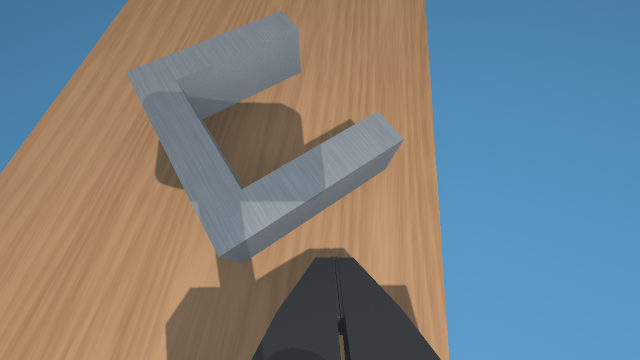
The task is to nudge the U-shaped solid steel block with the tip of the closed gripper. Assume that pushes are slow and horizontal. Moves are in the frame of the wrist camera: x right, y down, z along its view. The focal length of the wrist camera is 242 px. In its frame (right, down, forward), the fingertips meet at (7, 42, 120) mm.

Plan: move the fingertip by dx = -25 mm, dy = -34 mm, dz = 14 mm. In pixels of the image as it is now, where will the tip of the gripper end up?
(287, 194)

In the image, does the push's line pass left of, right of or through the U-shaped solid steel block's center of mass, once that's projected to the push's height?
Through it

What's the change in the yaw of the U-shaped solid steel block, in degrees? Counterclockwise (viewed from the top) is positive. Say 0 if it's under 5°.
0

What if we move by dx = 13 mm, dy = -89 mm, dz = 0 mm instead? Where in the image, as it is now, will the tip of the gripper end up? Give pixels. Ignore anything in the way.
(359, 86)

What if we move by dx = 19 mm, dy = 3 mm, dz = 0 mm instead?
(371, 271)
